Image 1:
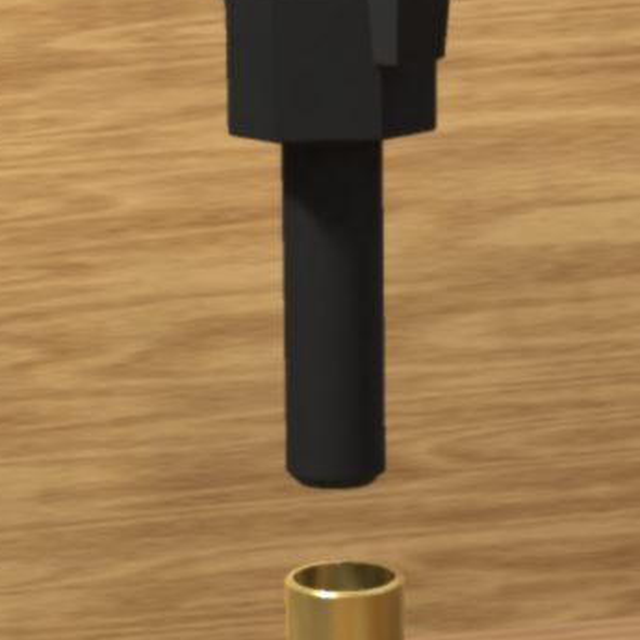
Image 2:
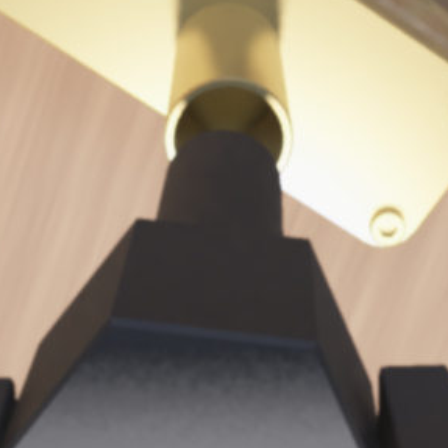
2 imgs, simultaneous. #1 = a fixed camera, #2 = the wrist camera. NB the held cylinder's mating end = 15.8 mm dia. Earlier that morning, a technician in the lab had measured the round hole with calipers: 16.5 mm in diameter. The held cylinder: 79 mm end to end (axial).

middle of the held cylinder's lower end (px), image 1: [335, 481]
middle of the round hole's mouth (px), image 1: [344, 576]
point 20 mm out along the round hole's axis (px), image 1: [341, 456]
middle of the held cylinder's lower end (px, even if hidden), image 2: [223, 181]
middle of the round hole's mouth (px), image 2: [228, 140]
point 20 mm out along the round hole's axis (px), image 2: [229, 187]
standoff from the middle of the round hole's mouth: 15.9 mm
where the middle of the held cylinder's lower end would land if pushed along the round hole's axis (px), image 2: [223, 144]
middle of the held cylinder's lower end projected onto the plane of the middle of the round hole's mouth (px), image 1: [338, 576]
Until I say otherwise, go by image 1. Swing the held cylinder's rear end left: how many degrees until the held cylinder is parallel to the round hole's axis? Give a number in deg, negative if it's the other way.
+1
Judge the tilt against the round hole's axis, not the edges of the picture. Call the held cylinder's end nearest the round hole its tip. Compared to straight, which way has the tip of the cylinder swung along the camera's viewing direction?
Toward the camera
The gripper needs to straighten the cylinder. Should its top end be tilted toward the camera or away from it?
toward
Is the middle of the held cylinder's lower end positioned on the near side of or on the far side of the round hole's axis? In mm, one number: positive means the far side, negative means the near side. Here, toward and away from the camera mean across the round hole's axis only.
+0.2
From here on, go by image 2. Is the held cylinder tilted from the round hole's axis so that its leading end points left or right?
right
